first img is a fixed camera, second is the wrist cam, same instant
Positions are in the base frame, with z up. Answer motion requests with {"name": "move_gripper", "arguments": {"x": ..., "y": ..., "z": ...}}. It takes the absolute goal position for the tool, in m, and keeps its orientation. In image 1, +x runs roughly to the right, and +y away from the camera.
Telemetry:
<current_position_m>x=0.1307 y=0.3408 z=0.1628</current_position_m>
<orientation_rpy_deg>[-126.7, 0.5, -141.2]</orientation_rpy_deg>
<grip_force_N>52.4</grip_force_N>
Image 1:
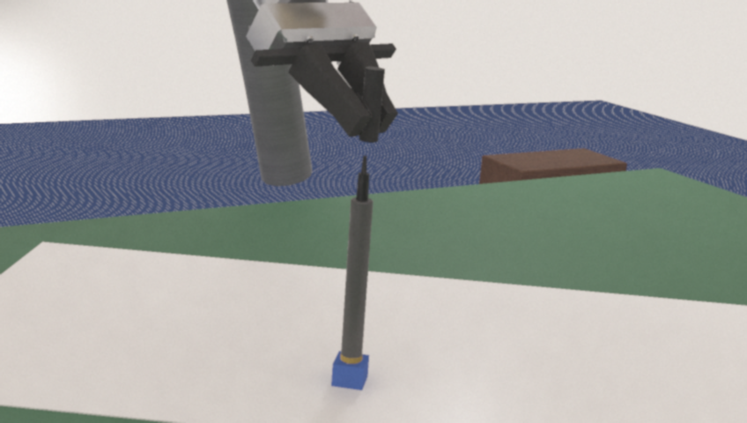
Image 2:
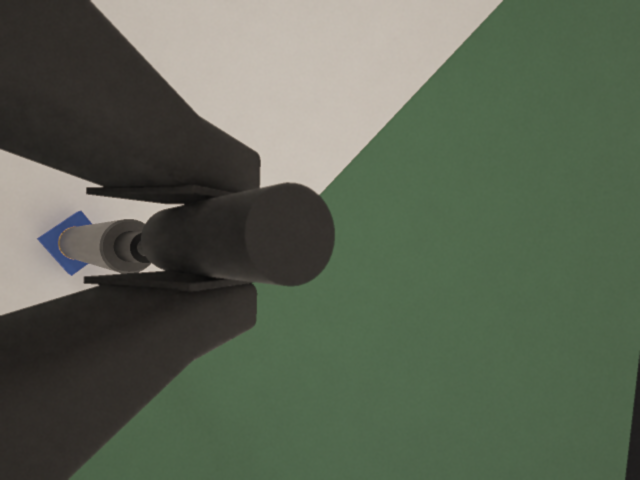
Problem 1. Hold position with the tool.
{"name": "move_gripper", "arguments": {"x": 0.1307, "y": 0.3408, "z": 0.1628}}
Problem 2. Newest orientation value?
[-126.7, 0.5, -141.2]
